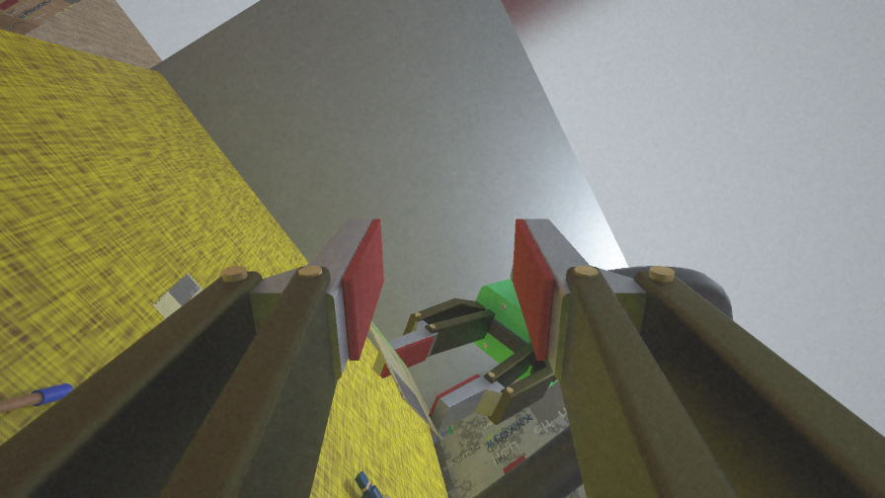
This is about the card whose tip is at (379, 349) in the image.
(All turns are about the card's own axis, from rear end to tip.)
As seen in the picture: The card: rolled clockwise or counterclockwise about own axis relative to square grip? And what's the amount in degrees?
clockwise, 18 degrees
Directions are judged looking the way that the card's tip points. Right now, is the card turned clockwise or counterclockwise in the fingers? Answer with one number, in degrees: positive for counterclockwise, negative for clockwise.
18
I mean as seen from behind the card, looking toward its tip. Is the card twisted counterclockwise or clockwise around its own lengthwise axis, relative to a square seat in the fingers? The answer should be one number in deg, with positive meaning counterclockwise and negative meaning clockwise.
18
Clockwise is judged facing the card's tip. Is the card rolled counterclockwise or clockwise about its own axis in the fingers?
clockwise
